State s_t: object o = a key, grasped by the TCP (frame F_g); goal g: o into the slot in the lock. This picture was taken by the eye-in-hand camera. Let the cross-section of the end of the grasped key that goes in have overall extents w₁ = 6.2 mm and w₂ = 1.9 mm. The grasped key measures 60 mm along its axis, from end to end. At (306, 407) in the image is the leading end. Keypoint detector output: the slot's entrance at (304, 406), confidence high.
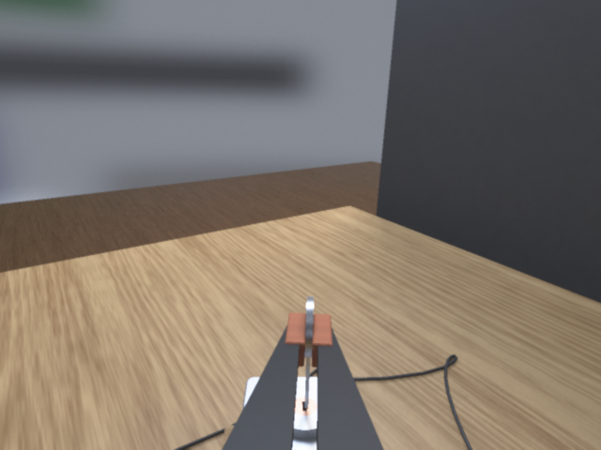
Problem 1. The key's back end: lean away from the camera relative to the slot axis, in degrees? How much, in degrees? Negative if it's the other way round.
0.0

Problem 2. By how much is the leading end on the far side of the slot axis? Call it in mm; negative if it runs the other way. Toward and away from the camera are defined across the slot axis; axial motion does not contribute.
-2.4

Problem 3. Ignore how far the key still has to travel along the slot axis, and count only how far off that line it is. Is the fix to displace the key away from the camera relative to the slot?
Yes

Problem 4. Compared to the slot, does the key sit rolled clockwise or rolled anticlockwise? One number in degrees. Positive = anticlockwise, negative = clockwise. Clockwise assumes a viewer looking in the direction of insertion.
-4.0
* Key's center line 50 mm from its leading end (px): (309, 319)
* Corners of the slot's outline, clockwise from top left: (301, 401), (306, 401), (306, 411), (302, 411)
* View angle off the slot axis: 45.4°
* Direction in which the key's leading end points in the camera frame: [-0.02, 0.94, 0.34]
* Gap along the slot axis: 1.5 mm
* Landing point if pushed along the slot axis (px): (306, 410)
